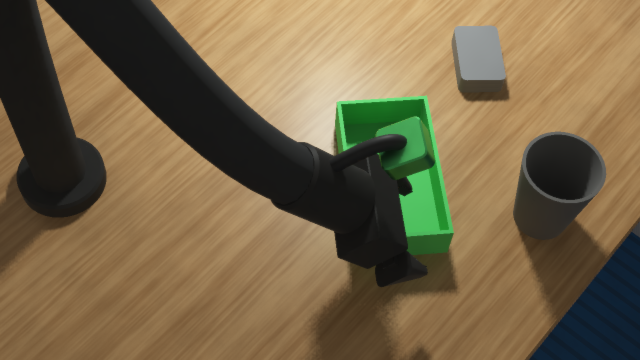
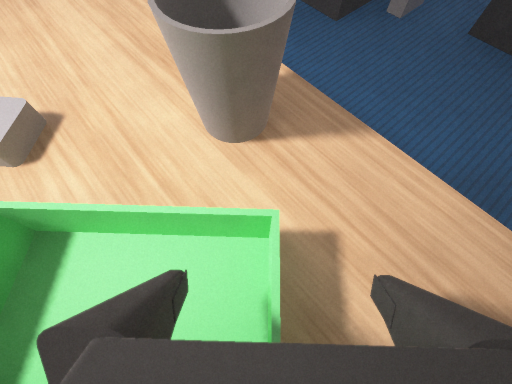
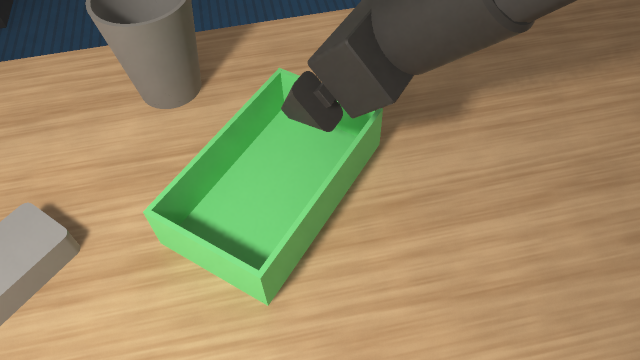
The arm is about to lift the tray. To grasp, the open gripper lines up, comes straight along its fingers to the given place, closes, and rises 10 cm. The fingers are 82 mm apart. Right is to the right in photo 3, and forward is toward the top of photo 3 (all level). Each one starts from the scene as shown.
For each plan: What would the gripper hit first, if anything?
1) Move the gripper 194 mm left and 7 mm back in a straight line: The cup
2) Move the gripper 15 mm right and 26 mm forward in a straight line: Nothing
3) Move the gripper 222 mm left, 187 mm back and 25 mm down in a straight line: The tray
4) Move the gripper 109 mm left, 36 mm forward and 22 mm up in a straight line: Nothing
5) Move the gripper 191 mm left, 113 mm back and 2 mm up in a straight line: Nothing
